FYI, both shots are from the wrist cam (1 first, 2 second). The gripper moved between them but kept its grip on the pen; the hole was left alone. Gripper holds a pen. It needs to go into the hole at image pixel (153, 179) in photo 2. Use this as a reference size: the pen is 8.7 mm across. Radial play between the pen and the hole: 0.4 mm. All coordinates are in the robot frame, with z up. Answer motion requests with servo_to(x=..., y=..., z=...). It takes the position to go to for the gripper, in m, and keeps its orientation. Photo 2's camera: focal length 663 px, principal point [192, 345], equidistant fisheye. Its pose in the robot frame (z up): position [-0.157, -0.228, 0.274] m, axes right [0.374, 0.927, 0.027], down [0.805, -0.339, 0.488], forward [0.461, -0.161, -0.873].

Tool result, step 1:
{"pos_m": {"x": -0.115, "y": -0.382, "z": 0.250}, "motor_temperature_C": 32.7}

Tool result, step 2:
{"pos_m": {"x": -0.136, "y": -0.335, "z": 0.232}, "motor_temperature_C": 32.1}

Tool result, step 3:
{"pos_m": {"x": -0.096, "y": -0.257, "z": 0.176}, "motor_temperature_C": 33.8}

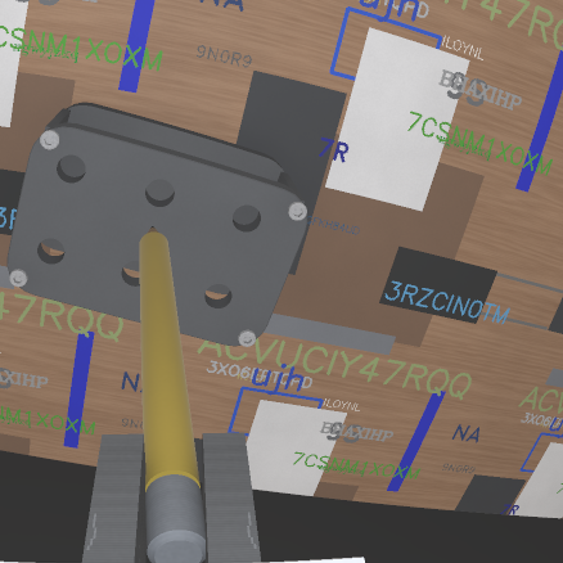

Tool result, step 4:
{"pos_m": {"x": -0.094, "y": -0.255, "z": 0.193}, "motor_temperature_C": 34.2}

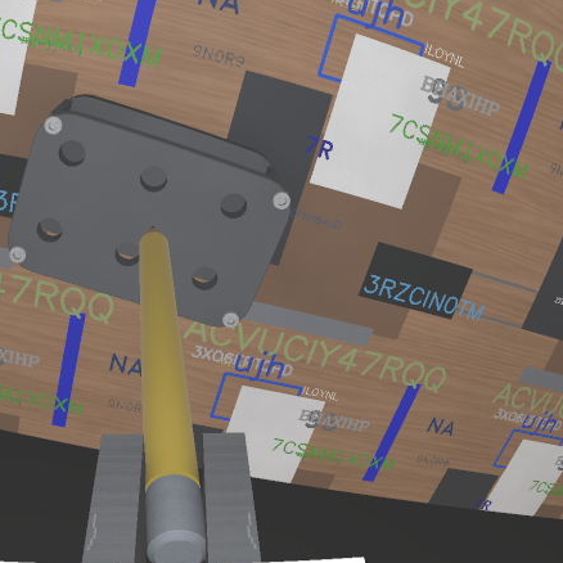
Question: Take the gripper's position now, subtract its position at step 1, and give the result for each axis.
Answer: {"x": 0.021, "y": 0.127, "z": -0.057}

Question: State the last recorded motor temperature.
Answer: 34.2 C

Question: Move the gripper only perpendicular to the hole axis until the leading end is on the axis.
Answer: servo_to(x=-0.104, y=-0.251, z=0.193)
